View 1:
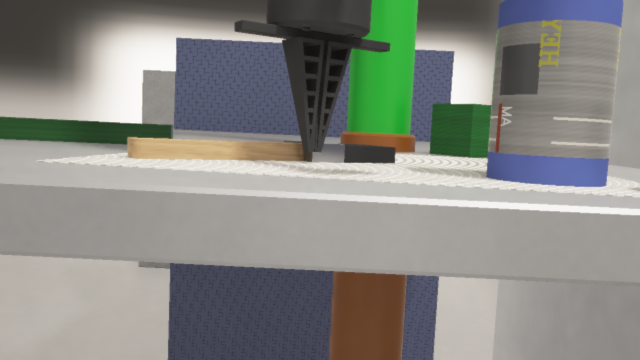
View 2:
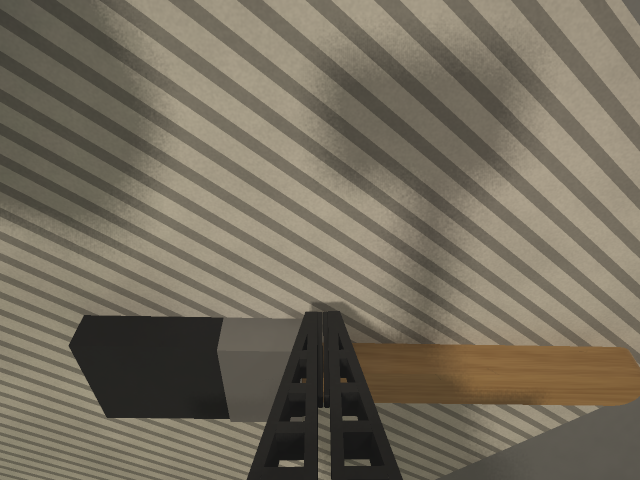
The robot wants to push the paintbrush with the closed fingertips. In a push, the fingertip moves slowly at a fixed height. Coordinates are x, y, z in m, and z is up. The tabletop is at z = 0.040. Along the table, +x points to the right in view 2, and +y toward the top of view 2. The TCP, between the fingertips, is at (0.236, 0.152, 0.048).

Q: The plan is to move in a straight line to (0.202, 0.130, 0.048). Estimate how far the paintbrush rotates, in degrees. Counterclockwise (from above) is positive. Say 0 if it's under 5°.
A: 9

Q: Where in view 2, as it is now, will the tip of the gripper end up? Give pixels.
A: (217, 362)

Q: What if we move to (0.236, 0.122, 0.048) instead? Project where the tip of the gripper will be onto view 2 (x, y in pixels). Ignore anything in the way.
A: (322, 374)

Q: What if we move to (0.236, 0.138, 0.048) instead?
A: (322, 346)
